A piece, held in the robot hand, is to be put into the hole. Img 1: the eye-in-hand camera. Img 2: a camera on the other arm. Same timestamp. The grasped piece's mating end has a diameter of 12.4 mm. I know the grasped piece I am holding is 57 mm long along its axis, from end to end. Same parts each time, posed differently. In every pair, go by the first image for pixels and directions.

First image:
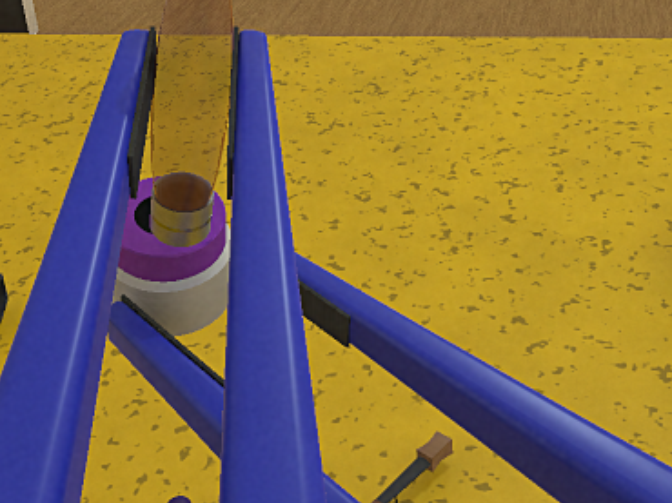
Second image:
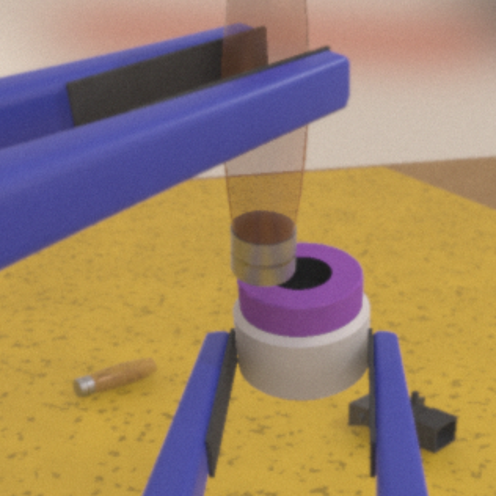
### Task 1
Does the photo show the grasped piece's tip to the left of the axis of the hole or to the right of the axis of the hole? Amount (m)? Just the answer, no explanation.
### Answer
right, 0.0029 m
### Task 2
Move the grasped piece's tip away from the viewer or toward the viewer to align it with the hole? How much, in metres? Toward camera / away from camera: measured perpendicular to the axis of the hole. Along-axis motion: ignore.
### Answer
away, 0.0140 m
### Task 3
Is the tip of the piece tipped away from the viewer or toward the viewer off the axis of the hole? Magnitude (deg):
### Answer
0°
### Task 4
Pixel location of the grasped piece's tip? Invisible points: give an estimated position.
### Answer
(180, 226)
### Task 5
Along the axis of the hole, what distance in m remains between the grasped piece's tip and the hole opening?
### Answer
0.0087 m

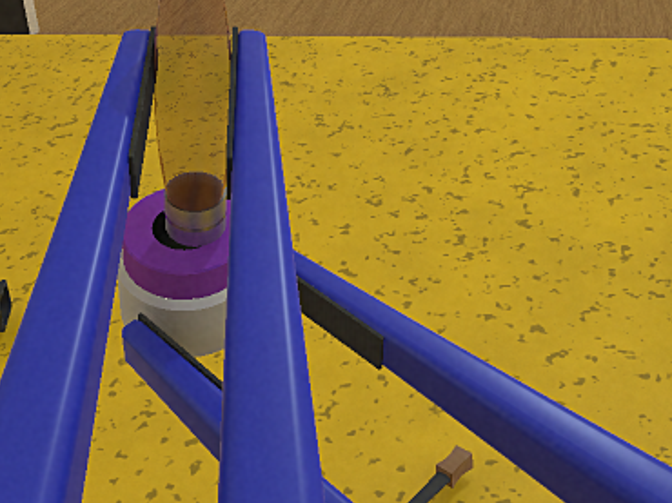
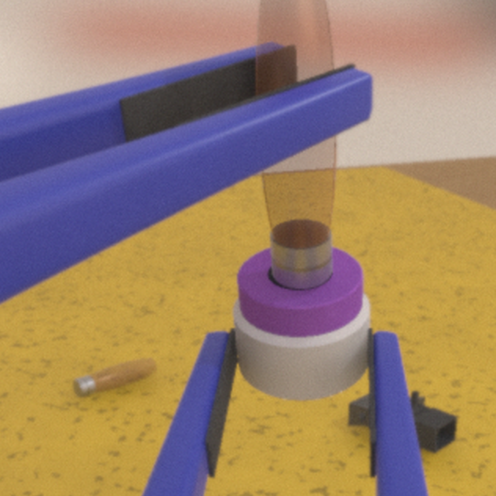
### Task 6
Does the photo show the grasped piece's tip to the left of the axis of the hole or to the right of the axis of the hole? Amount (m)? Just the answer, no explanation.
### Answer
right, 0.0021 m
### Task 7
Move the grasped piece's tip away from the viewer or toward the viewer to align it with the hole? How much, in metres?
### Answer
away, 0.0017 m
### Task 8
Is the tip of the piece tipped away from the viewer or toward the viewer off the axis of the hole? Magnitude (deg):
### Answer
0°
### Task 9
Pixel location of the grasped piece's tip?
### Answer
(195, 226)
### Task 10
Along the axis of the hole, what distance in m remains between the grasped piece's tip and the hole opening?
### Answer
0.0015 m

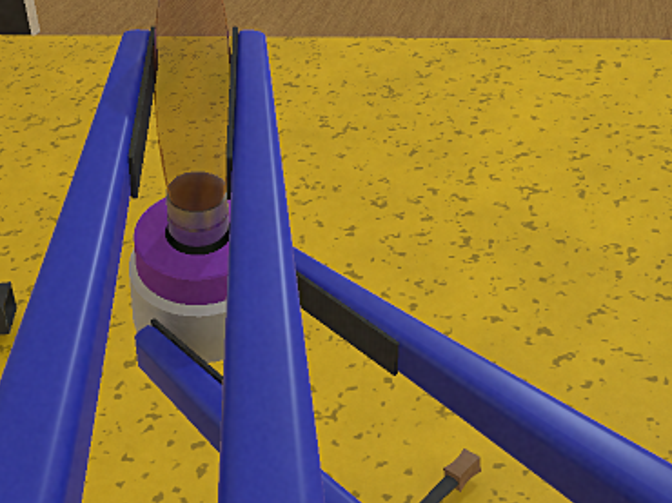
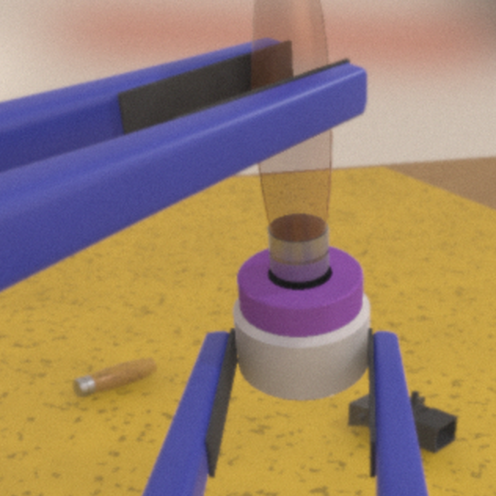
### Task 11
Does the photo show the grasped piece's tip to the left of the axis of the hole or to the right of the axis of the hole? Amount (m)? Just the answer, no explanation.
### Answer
0.0000 m
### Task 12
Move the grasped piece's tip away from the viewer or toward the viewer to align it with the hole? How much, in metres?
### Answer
0.0000 m
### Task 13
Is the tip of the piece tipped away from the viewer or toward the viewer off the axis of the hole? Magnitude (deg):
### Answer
0°
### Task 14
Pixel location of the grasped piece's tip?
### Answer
(198, 226)
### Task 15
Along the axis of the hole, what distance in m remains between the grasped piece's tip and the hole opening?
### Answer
0.0014 m
